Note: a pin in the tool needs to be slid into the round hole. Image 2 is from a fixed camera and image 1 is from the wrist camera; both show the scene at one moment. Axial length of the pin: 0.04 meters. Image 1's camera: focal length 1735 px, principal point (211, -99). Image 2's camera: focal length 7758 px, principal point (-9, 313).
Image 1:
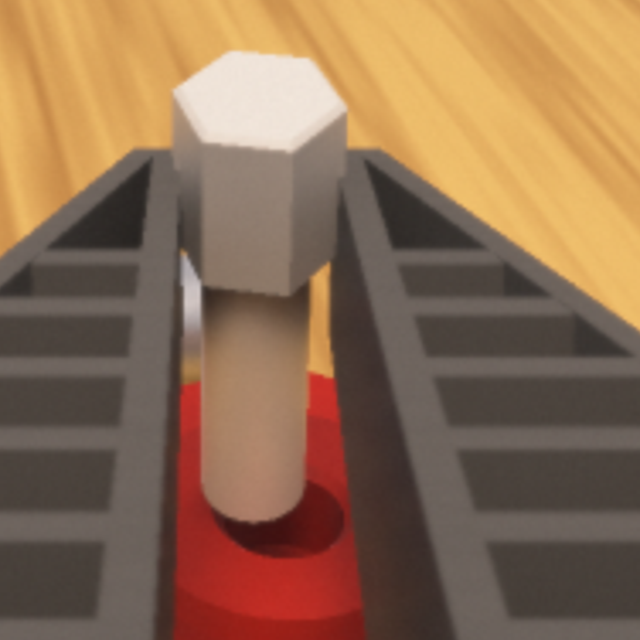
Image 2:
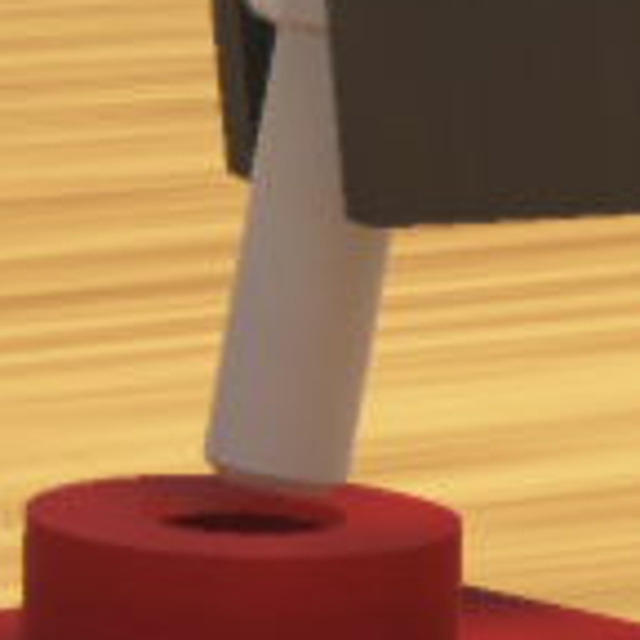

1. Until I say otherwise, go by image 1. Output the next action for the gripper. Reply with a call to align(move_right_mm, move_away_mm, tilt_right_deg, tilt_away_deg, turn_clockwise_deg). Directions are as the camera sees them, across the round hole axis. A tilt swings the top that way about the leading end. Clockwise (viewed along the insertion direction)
align(2.6, 0.6, 1, 9, 0)
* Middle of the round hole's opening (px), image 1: (283, 507)
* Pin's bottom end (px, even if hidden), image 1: (252, 488)
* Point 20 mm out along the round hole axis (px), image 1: (292, 301)
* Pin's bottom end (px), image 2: (272, 483)
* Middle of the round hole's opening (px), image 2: (243, 514)
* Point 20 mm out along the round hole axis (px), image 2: (255, 162)
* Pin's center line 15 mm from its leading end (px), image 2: (319, 221)
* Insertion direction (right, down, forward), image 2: [-0.03, 0.99, 0.16]
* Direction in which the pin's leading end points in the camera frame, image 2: [-0.17, 0.98, 0.12]
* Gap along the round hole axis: 2 mm
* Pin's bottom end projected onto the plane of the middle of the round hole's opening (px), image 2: (270, 522)
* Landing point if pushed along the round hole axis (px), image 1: (252, 510)
